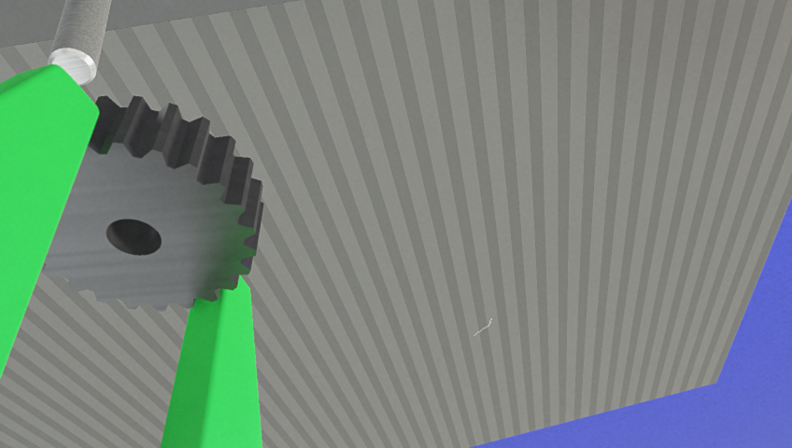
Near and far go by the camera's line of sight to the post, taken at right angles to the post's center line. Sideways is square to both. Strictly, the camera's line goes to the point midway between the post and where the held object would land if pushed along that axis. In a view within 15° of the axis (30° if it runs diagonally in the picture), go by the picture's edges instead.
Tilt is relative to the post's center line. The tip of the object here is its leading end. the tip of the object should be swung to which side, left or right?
left

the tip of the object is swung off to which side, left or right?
right

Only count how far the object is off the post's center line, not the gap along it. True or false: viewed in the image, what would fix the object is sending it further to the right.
False

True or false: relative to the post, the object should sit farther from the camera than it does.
False

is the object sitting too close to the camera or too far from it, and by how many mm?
too far from the camera, 3 mm
